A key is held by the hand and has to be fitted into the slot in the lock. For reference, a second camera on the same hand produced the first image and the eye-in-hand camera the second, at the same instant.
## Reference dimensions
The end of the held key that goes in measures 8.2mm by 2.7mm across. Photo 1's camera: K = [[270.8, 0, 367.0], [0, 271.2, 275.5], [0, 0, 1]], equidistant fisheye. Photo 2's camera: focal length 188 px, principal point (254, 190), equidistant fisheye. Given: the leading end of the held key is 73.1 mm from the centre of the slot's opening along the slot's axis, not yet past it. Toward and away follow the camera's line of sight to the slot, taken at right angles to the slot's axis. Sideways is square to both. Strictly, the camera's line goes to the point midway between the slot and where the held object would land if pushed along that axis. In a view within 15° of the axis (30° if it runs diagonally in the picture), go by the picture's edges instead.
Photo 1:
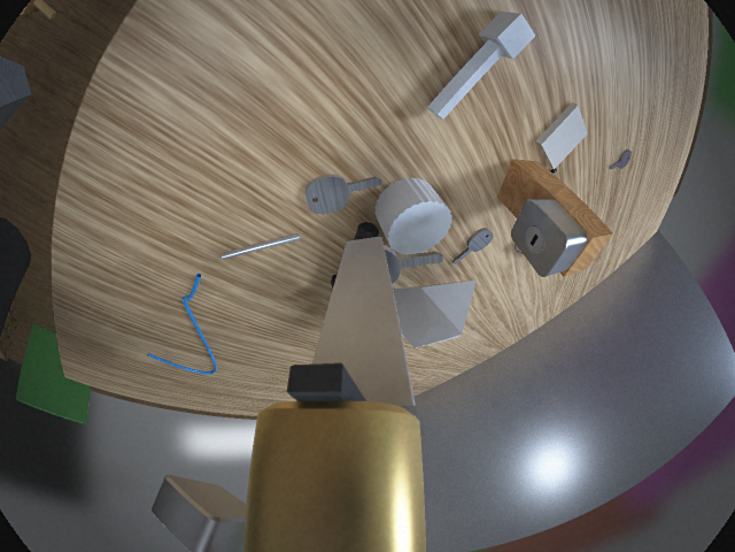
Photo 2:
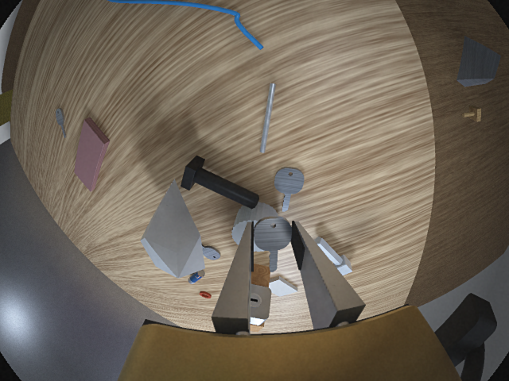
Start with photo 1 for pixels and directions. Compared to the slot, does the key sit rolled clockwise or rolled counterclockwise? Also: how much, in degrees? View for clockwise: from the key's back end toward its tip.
Can't tell exactly from this view: probably between 2 degrees counterclockwise and 33 degrees counterclockwise. A closer look or another angle would help.

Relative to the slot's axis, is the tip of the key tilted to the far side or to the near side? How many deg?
Near side, 21 degrees

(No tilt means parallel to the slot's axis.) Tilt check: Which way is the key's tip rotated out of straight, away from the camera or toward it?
The tip is rotated 21° toward the camera.
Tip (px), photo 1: (442, 257)
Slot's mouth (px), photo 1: (534, 240)
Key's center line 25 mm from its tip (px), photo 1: (395, 264)
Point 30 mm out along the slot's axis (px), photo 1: (502, 245)
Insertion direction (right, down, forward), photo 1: [0.96, -0.18, 0.21]
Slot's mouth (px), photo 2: (253, 300)
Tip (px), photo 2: (271, 271)
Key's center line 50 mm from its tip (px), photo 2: (273, 218)
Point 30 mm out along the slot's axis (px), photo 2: (259, 290)
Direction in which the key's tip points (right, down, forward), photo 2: [0.02, 0.95, 0.31]
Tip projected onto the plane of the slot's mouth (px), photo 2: (253, 301)
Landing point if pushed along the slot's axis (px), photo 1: (535, 241)
